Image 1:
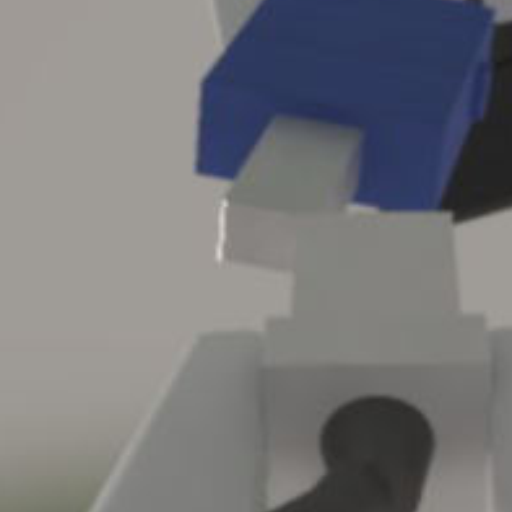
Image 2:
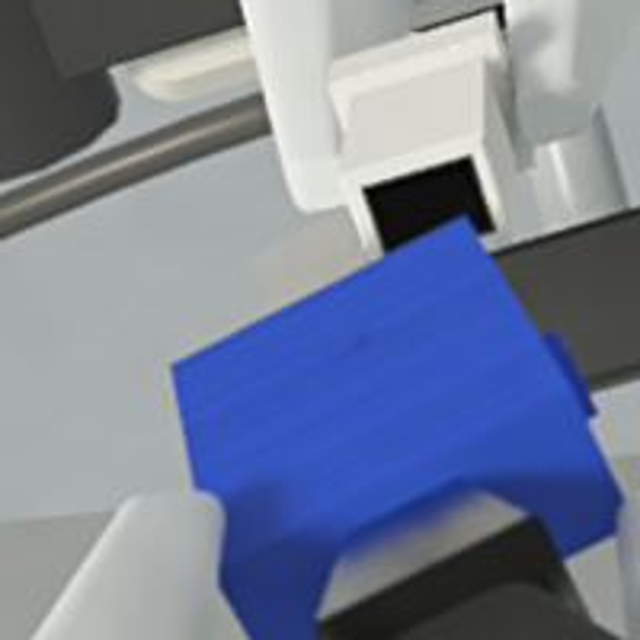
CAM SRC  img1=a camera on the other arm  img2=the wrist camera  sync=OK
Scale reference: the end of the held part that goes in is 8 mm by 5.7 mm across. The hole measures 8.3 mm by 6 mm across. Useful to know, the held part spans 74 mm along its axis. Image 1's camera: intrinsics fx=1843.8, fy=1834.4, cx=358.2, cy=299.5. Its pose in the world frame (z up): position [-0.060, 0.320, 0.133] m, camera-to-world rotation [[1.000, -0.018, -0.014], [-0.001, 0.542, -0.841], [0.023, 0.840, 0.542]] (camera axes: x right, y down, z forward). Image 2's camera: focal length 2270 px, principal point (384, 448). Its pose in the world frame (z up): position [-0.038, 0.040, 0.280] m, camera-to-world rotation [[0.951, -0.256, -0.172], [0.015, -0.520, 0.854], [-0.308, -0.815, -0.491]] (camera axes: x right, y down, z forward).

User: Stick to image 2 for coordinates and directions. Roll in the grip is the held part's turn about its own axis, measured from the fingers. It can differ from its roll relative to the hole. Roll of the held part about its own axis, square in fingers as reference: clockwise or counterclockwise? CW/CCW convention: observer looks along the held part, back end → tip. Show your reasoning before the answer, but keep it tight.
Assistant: Across its tip, its midline runs from (264, 285) to (359, 237)
Square in the fingers, that would run from (259, 264) to (364, 258)
So it's rolled about 25° counterclockwise
Answer: counterclockwise
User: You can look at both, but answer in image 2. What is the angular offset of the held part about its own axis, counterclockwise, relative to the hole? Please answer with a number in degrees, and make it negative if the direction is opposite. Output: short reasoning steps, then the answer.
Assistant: Across its tip, its midline runs from (264, 285) to (359, 237)
Matched to the hole, that would run from (262, 280) to (362, 242)
So it's rolled about 7° counterclockwise
Answer: +7
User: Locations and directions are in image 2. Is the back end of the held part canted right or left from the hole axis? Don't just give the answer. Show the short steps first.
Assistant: Tip at (312, 261)
50 mm back along its center line: (428, 555)
If it were straight, that would be at (255, 615)
The difference has a component of 165.7 px right
At about 18.1 px/mm, that's 165.7 / 18.1 = 9.2 mm
Its back end leans asin(9.2 / 50) = 11° that way, so its tip points left
Answer: right
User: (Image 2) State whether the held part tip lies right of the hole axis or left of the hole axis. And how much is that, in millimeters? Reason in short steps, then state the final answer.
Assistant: Tip at (312, 261), hole at (428, 209)
Gap along the axis ≈ 6.7 mm
Pushed straight in, it lands at (317, 227)
Its miss has a component of 108.8 px left
Scale that way ≈ 12.94 px/mm
Offset = 108.8 / 12.94 = 8.4 mm
Answer: left, 8.4 mm
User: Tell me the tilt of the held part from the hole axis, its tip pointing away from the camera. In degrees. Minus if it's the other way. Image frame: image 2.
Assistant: +5
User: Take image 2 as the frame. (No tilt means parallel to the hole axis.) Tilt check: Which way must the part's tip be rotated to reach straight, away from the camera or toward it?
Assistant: The tip must be rotated 5° toward the camera.
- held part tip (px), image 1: (267, 239)
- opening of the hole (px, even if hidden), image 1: (375, 264)
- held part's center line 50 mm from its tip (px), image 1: (386, 26)
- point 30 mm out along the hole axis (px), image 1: (373, 111)
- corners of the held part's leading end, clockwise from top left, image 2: (248, 253), (343, 205), (375, 268), (281, 316)
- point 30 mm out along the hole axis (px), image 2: (421, 380)
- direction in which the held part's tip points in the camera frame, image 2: [-0.16, -0.40, 0.90]
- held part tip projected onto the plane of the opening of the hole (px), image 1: (263, 278)
